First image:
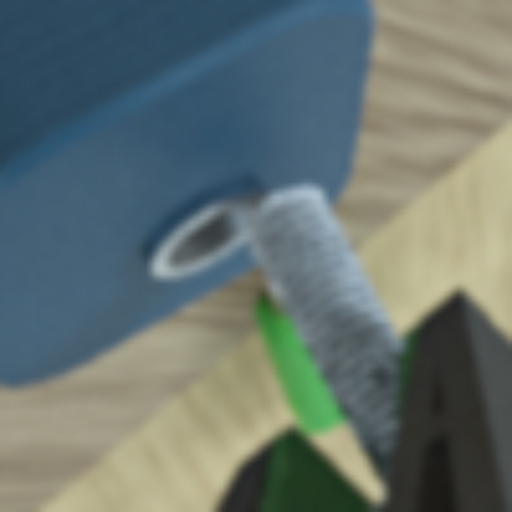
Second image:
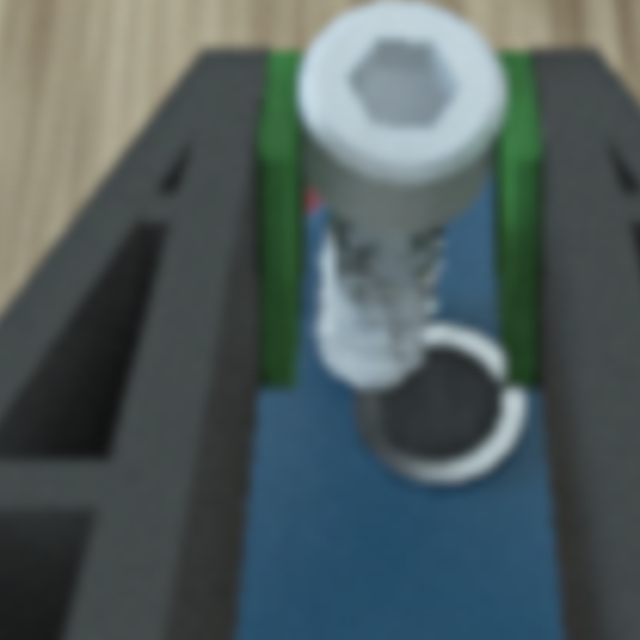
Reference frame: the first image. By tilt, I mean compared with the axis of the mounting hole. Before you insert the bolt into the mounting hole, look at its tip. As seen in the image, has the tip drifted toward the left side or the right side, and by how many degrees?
The right side, 5 degrees
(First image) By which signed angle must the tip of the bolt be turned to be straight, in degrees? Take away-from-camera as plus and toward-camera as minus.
-5°
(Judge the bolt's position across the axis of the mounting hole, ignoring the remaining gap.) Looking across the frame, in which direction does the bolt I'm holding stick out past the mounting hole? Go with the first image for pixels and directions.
To the right.
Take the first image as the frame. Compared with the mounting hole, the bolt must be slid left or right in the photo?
Left
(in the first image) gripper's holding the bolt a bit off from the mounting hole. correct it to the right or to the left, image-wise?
to the left
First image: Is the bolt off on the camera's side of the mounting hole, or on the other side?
the other side
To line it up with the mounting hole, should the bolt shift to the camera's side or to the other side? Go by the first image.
the camera's side
